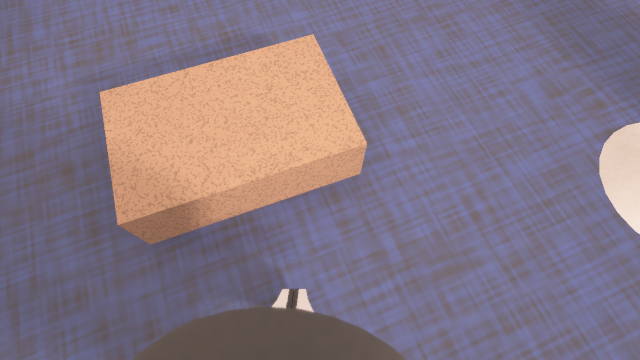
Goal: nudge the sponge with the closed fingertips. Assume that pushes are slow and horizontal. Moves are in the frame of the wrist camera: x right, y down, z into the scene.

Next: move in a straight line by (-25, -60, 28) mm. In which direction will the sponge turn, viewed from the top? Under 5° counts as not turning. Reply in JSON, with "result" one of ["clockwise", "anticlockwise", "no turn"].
{"result": "no turn"}

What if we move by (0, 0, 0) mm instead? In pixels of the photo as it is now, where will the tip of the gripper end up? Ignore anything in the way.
(294, 302)

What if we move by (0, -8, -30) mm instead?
(287, 309)

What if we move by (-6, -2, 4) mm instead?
(281, 293)

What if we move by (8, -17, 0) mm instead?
(313, 260)
